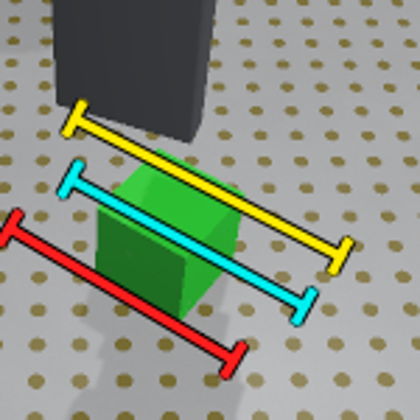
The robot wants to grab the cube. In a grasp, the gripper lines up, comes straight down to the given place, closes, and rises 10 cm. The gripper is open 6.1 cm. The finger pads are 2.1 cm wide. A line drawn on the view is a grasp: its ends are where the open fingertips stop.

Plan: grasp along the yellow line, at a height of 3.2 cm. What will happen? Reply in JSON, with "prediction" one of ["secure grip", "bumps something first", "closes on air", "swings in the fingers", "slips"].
{"prediction": "closes on air"}
